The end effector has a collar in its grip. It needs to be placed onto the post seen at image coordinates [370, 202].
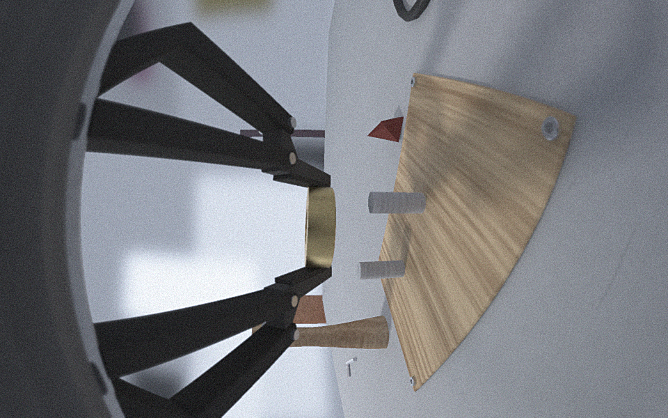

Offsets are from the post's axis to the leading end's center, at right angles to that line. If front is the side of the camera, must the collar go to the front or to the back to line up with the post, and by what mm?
To the front, 12.3 mm.
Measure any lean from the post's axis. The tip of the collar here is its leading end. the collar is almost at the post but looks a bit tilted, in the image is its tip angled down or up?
its tip is angled down.
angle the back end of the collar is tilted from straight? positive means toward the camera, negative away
+2°
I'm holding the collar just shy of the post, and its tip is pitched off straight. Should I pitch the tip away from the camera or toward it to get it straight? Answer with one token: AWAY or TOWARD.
TOWARD
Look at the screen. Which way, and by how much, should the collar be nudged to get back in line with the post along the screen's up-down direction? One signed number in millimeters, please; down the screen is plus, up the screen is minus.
-12.6 mm
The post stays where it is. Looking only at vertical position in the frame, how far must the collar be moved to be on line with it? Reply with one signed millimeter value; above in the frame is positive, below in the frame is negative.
+12.6 mm
